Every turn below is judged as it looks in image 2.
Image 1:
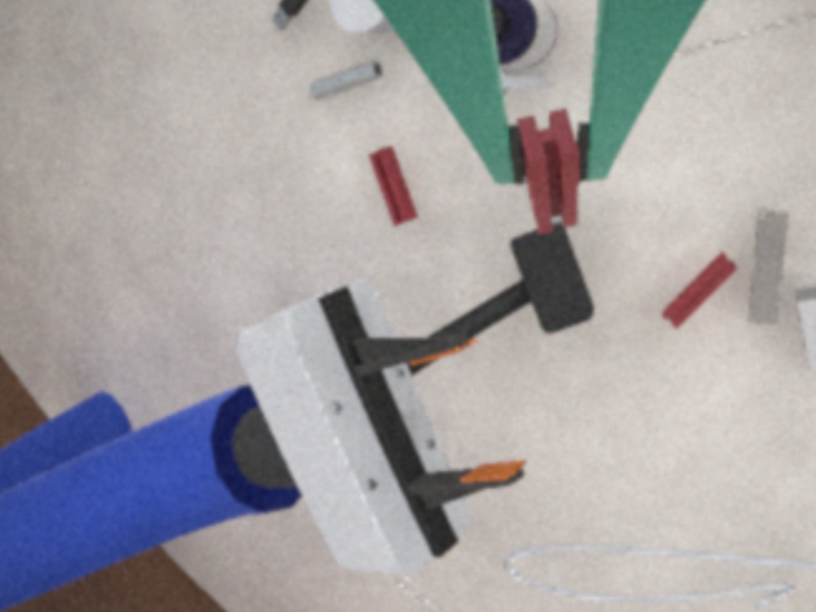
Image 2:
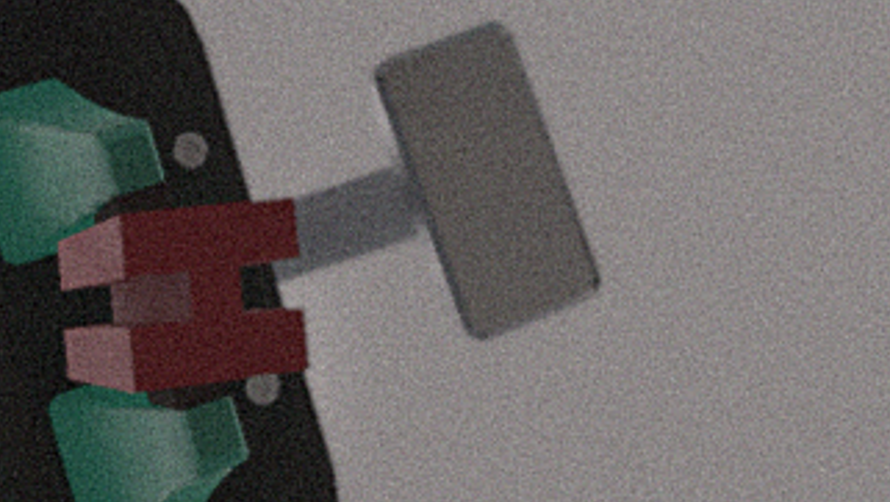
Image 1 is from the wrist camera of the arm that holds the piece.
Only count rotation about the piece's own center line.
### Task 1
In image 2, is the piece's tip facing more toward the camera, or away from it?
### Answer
toward

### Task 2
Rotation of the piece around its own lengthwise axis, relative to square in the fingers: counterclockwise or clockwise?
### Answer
clockwise
